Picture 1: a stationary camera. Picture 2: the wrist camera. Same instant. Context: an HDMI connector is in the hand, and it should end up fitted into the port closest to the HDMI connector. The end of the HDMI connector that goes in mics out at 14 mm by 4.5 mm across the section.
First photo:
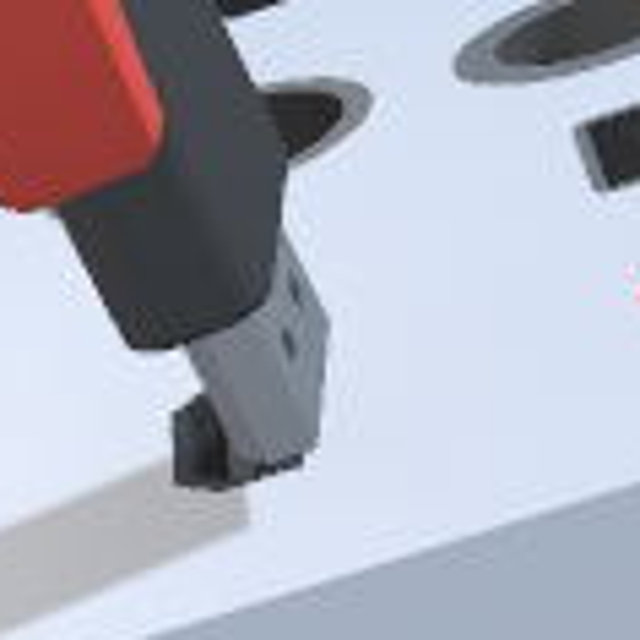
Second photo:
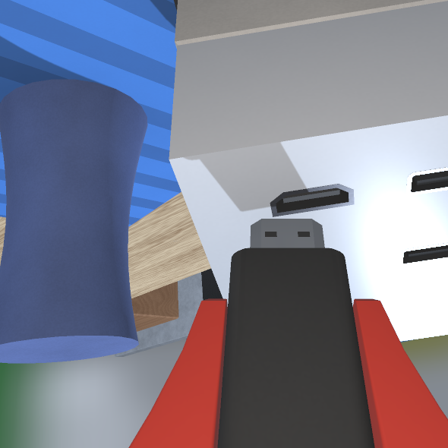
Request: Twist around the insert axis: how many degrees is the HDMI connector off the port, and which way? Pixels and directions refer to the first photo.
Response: 8°, clockwise

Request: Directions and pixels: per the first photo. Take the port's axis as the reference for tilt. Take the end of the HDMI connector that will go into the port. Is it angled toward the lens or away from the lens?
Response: Away from the lens

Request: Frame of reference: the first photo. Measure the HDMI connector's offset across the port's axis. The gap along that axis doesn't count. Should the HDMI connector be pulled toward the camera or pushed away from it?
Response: pushed

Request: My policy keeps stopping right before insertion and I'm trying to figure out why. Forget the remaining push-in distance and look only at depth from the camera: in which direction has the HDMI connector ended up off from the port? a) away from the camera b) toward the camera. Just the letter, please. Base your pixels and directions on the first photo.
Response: b

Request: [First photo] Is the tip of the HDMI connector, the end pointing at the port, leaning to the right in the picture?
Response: Yes

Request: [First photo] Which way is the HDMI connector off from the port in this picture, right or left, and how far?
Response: Right, 3.1 mm

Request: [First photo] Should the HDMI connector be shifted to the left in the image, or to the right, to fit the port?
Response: It should be shifted to the left.

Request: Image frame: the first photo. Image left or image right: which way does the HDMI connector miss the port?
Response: Image right
